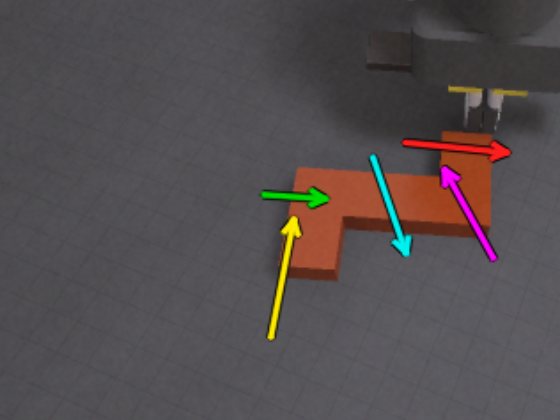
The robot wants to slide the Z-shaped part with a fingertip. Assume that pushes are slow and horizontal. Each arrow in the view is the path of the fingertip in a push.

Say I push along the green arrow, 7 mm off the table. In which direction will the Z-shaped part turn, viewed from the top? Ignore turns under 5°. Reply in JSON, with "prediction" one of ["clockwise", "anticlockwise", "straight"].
{"prediction": "straight"}

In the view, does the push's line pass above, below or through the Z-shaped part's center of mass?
Through it

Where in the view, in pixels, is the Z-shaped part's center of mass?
(392, 203)

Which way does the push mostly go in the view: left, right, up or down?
right

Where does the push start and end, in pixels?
From (263, 194) to (325, 198)
